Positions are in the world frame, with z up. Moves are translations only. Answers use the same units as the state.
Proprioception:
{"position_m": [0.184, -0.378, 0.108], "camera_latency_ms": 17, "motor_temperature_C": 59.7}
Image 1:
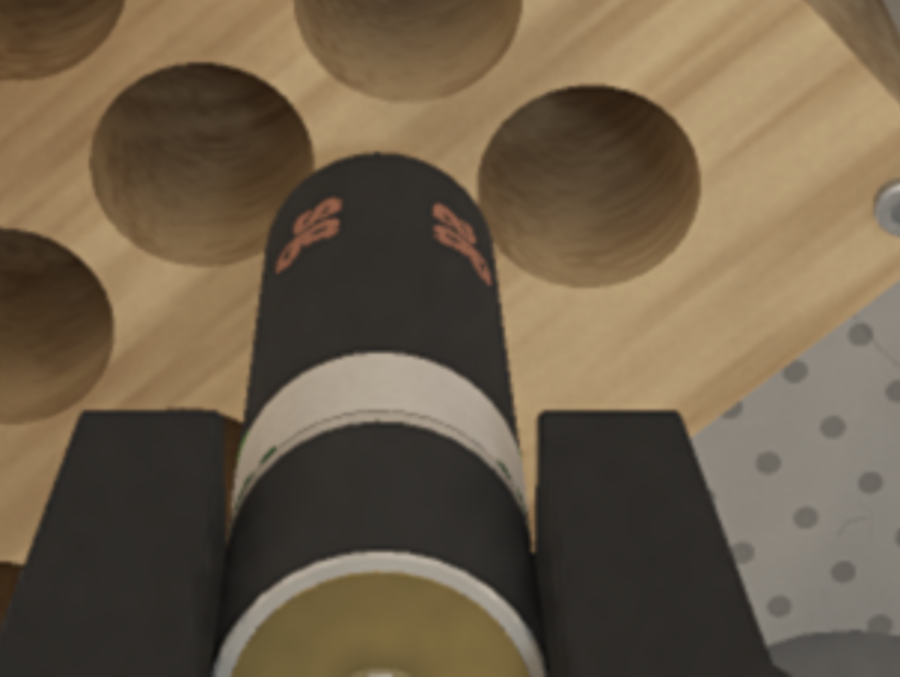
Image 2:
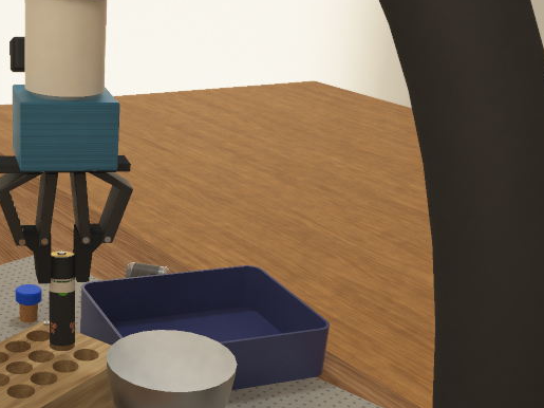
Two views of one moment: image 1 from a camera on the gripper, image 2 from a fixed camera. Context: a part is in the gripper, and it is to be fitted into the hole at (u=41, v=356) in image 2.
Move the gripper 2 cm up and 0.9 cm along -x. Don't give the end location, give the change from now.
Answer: [-0.009, 0.000, 0.020]
